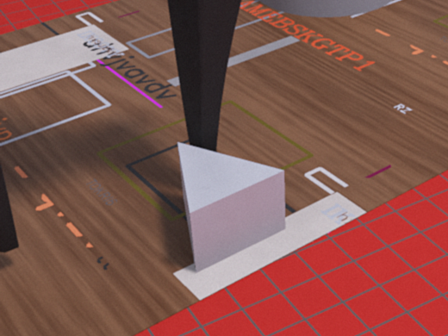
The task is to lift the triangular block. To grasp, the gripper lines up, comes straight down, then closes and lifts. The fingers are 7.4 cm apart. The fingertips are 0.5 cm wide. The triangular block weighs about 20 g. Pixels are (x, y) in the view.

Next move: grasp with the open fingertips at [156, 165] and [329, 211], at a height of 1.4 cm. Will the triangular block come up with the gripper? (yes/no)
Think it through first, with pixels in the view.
Way in: clear.
The fingers overlap it by 1.3 cm from their tips.
Width at the pads: 4.4 cm
Once gripped, the pads press on it head-on.
Weight: about 20 g
Center of mass: [219, 203], 1.2 cm horizontally from the middle of where it's gripped
The pads can hold that.
Answer: yes
